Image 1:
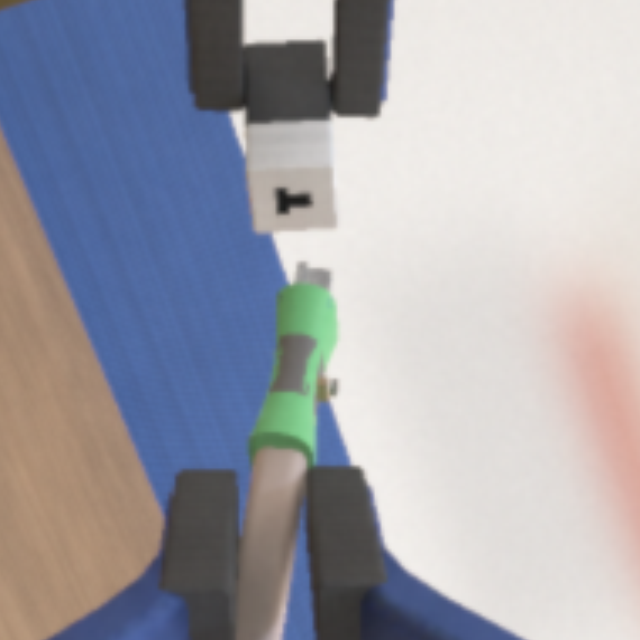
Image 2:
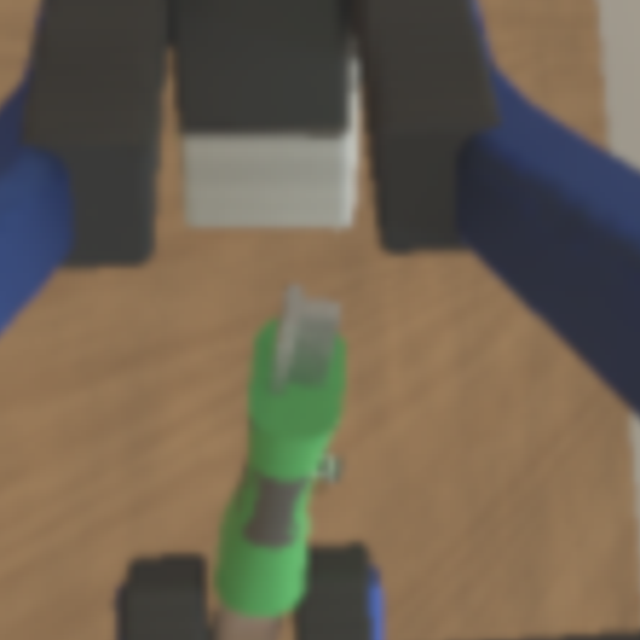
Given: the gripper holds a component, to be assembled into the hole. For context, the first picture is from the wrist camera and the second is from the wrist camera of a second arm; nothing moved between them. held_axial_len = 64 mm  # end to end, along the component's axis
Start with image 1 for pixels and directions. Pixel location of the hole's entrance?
[293, 200]
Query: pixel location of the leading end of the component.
[315, 273]
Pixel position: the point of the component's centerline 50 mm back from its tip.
[260, 587]
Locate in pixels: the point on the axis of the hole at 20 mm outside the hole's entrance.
[298, 303]
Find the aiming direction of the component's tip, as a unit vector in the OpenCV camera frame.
[0.09, -0.85, 0.52]
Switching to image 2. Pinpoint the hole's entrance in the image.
[274, 174]
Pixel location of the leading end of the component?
[312, 307]
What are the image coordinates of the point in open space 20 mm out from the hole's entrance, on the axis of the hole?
[283, 351]
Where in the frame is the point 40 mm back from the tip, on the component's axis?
[251, 602]
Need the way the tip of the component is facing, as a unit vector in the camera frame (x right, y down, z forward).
[0.21, -0.79, -0.57]
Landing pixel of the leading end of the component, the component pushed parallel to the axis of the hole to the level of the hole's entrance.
[307, 175]
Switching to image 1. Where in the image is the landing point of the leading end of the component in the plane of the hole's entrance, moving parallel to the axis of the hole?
[311, 199]
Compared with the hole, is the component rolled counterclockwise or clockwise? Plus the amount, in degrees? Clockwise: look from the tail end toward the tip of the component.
Hard to tell from this view: probably between 17 deg clockwise and 15 deg counterclockwise. A closer look or another angle would help.
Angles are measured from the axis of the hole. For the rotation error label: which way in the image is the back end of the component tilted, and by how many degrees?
Left, 10°
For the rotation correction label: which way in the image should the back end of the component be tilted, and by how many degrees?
Right, 10°
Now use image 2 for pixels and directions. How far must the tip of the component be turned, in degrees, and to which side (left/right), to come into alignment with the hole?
10 degrees, left
